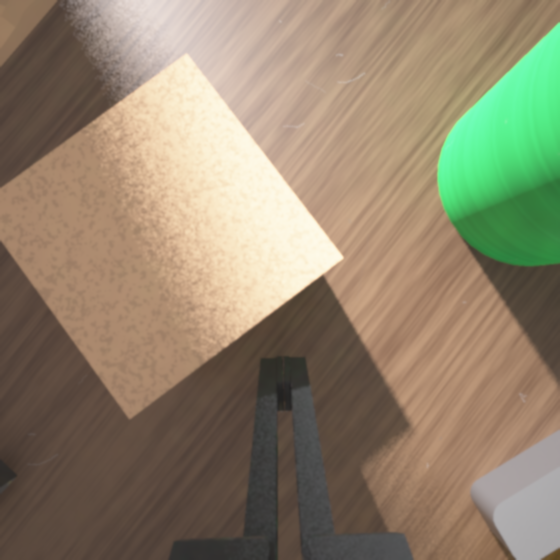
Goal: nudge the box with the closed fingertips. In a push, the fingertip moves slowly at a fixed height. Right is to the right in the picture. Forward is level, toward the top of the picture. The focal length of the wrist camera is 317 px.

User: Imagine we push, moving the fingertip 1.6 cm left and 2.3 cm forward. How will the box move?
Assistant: It slides along with almost no turn.

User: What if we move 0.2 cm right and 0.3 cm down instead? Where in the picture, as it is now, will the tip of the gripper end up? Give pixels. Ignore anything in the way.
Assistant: [289, 367]

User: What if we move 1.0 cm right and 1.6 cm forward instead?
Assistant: [311, 323]

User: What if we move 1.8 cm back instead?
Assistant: [283, 419]
